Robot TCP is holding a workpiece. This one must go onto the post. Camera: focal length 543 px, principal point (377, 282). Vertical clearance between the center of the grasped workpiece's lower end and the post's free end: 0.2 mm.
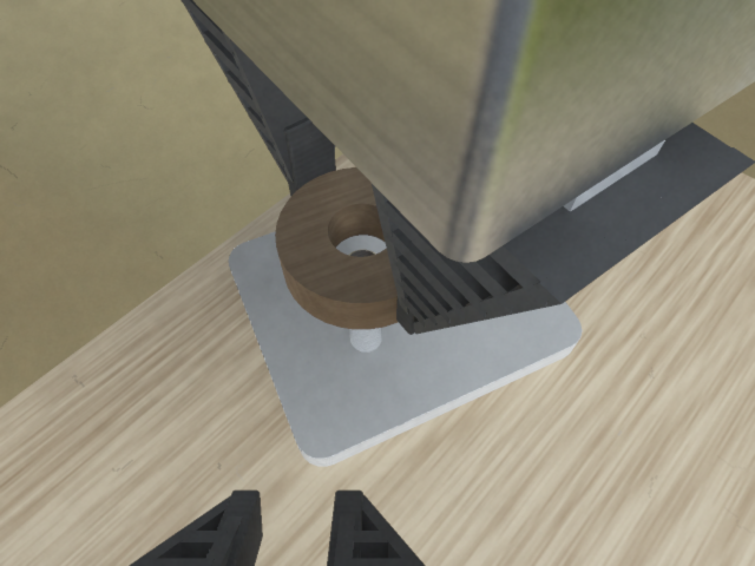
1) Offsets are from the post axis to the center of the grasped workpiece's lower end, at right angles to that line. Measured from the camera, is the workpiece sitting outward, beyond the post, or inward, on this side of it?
Outward
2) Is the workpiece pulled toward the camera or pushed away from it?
pushed
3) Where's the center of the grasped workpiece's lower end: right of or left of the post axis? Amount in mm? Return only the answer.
0.0 mm
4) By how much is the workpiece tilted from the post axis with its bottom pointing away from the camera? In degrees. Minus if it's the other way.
0
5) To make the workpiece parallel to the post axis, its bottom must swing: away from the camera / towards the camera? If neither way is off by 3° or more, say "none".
none
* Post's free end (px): (362, 263)
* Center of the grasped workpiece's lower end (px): (362, 259)
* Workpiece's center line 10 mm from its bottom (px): (361, 237)
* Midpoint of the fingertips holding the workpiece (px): (364, 248)
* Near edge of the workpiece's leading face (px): (365, 330)
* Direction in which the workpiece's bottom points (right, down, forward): [0.00, 0.54, 0.84]
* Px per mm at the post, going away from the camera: 3.0
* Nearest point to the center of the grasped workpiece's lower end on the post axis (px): (362, 263)
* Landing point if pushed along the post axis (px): (362, 260)
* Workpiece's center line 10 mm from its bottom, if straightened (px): (361, 237)
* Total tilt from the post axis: 0°
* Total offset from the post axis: 1.1 mm
